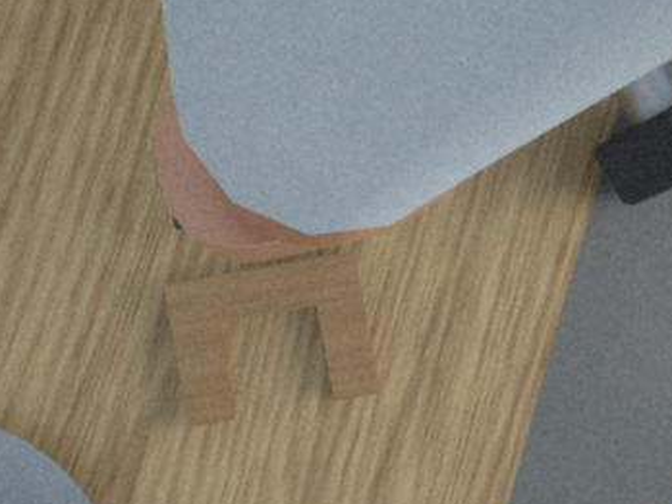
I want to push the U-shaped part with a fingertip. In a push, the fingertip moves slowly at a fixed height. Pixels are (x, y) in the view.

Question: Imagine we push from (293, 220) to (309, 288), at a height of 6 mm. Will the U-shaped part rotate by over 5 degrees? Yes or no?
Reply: Yes
